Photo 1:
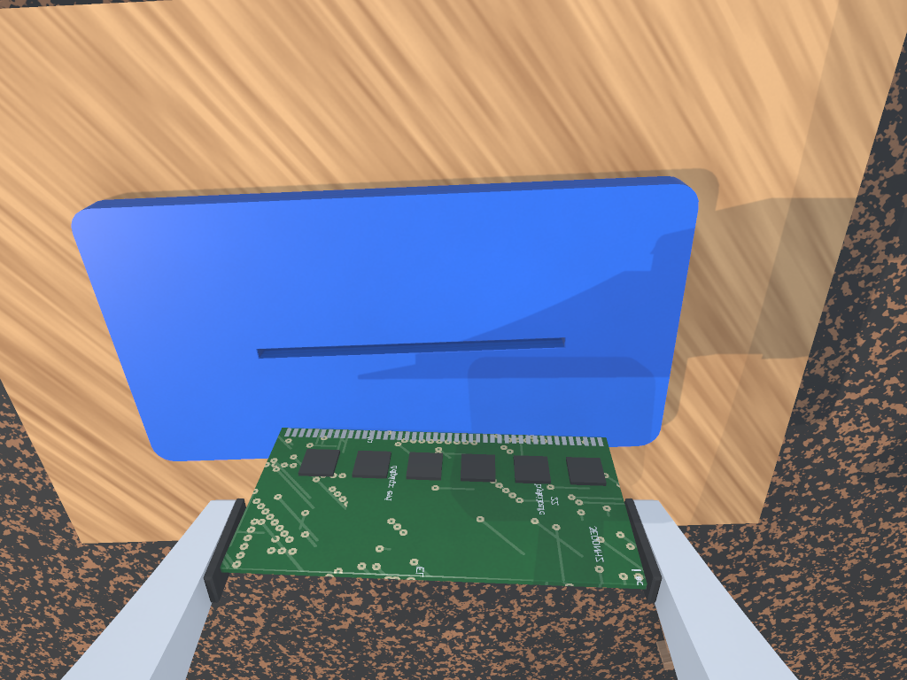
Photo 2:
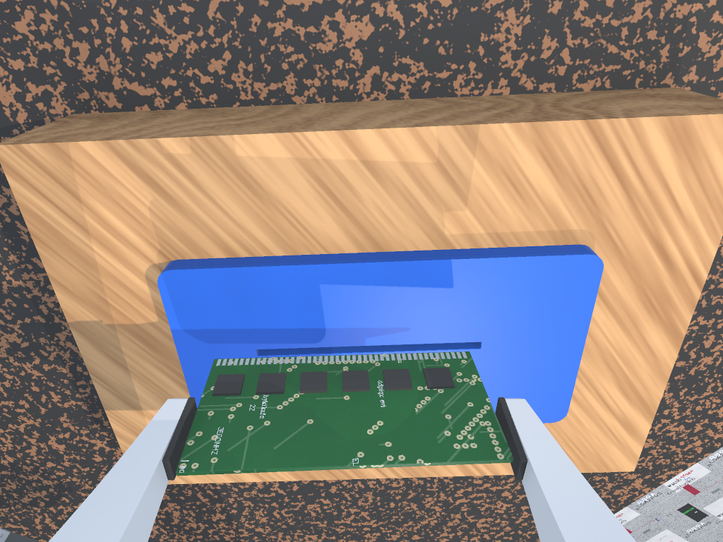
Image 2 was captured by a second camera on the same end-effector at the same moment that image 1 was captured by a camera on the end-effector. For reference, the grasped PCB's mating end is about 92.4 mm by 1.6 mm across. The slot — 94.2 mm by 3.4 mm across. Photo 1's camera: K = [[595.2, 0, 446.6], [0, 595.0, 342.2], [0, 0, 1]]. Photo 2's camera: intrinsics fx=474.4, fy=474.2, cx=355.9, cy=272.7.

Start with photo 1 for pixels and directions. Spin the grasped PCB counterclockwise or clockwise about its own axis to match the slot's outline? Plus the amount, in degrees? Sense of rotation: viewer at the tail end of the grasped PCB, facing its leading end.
2 degrees counterclockwise

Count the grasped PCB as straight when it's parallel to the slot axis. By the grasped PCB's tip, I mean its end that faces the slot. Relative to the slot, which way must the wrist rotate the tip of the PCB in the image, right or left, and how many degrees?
Left, 3 degrees

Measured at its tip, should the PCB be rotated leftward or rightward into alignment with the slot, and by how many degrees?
Leftward, 3°

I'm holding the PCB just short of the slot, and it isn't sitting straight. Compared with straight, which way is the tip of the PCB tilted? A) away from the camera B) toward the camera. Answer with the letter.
B

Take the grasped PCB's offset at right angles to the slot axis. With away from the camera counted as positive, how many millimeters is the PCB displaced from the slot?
14.3 mm

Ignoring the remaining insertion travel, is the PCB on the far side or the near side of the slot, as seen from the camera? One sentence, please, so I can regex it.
It is on the far side.

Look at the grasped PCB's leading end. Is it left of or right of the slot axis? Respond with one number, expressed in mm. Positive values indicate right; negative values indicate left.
10.7

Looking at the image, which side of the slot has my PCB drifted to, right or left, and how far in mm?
Right, 10.7 mm

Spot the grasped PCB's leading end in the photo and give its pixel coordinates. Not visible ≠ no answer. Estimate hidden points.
[442, 434]

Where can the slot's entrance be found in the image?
[410, 348]

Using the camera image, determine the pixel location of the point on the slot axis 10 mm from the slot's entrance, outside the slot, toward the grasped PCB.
[408, 365]

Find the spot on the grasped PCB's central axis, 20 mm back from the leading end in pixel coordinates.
[438, 484]

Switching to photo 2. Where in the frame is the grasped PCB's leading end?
[343, 356]

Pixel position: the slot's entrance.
[368, 349]

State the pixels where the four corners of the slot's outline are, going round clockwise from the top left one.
[258, 349], [479, 342], [479, 348], [259, 356]

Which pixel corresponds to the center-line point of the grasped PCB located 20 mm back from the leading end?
[344, 395]

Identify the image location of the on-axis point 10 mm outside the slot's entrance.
[369, 365]

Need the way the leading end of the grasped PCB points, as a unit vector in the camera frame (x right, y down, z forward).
[-0.05, -0.48, 0.88]

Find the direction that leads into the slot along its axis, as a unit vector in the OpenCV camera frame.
[0.00, -0.50, 0.87]

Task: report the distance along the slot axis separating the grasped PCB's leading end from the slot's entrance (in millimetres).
22.8

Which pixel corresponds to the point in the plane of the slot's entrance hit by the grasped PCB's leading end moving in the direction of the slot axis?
[344, 320]

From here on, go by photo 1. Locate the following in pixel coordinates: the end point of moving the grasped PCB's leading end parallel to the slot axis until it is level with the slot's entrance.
[442, 389]
